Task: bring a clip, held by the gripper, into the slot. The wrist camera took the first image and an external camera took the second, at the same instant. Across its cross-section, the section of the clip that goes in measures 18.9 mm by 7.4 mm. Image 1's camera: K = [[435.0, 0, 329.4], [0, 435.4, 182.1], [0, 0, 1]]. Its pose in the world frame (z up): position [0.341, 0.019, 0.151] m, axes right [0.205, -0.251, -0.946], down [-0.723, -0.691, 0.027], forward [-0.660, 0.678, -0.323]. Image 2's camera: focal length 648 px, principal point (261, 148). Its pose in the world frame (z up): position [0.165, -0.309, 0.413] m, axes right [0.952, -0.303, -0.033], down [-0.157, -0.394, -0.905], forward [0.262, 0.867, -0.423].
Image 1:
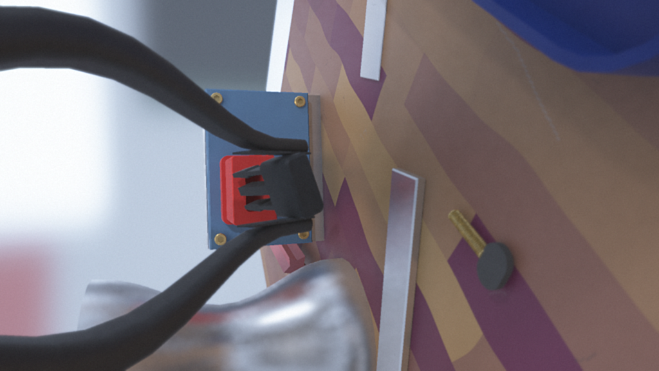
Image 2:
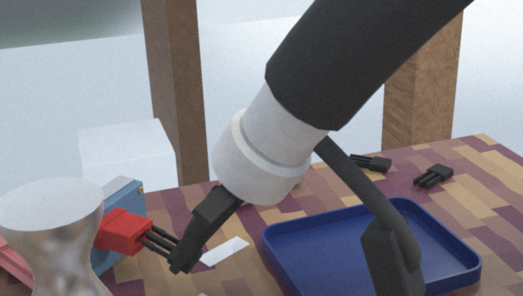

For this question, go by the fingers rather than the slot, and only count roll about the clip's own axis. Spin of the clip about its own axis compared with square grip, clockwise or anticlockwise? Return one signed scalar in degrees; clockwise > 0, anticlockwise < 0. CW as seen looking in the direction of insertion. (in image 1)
-18.5
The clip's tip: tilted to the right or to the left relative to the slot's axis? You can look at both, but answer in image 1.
Left
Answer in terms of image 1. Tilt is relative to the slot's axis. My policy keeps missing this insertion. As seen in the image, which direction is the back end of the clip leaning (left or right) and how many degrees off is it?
Right, 17.5 degrees
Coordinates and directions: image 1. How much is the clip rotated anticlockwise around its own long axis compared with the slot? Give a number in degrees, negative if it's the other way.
20.1
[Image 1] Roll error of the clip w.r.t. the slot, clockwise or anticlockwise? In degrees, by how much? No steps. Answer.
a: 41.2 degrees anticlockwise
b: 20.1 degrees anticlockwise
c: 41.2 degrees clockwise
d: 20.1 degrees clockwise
b
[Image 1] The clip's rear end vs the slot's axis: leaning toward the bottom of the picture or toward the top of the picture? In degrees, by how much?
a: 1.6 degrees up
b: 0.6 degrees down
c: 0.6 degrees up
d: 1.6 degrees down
a
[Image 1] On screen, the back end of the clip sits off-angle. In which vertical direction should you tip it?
Down
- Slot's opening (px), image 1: (254, 189)
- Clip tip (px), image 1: (245, 188)
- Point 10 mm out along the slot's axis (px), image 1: (258, 190)
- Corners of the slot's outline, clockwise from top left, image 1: (244, 168), (263, 168), (264, 211), (246, 212)
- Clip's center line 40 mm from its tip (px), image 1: (293, 186)
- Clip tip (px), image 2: (146, 233)
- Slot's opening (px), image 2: (142, 237)
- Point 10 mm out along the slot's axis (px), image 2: (152, 240)
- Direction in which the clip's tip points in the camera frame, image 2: [-0.86, -0.43, 0.28]
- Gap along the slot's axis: 4 mm
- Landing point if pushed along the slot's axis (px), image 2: (142, 232)
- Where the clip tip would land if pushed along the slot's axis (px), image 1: (244, 188)
